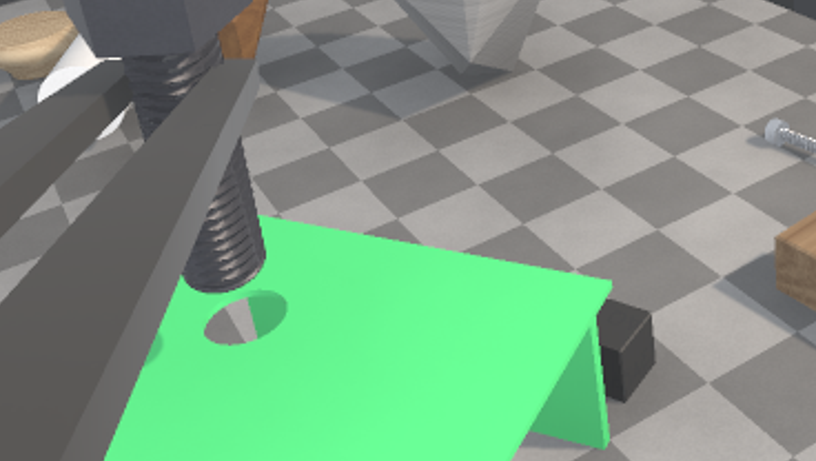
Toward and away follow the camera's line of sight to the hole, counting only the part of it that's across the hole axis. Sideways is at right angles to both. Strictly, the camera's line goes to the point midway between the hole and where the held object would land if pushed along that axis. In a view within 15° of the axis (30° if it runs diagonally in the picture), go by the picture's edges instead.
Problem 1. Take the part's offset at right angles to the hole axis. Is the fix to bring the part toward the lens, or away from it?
Away from the lens, 10 mm.
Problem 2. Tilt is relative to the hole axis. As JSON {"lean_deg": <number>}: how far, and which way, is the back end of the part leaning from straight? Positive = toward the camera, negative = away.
{"lean_deg": 13}
